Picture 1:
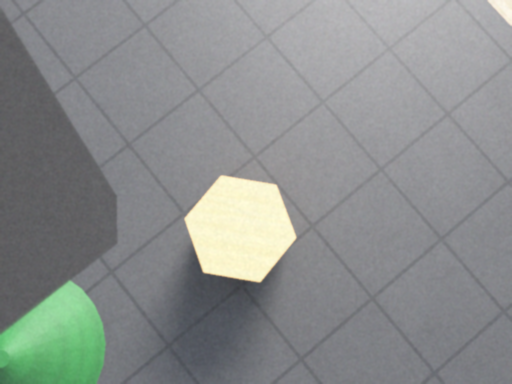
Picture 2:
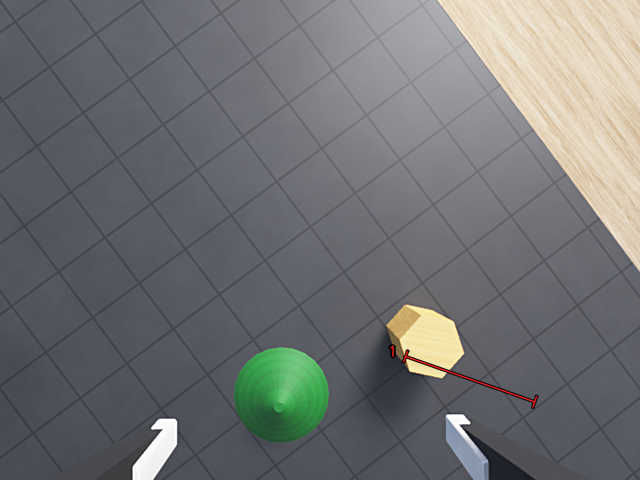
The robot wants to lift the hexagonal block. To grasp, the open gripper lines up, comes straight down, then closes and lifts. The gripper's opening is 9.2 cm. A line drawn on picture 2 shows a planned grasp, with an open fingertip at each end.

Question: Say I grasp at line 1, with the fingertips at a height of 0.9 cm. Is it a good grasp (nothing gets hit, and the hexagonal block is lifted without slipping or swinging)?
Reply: No.
